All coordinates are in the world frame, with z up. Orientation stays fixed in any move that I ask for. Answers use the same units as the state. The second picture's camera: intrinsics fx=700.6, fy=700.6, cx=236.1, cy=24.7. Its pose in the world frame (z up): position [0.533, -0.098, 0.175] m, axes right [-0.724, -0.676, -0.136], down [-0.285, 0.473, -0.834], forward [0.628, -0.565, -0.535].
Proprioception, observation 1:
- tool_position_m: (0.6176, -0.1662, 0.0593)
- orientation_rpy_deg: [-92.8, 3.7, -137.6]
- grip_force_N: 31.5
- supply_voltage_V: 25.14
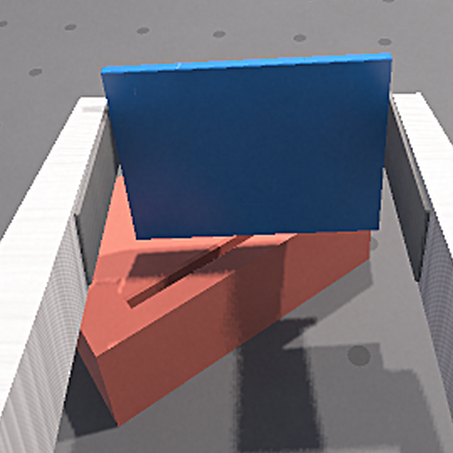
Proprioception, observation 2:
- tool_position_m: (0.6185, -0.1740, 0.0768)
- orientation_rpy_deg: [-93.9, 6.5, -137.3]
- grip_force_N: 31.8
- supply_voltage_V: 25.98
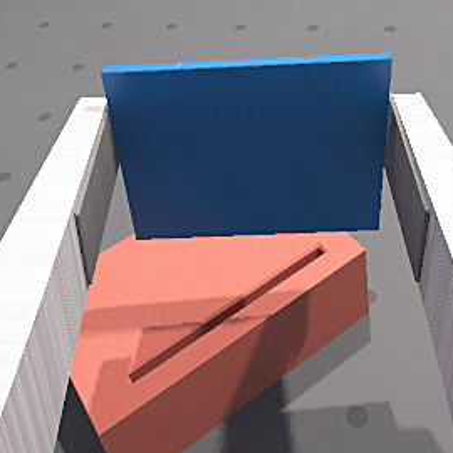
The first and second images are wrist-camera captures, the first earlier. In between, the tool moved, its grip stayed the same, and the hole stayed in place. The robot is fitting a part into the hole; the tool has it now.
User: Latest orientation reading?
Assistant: [-93.9, 6.5, -137.3]
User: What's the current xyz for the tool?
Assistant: (0.6185, -0.1740, 0.0768)
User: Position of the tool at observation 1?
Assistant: (0.6176, -0.1662, 0.0593)
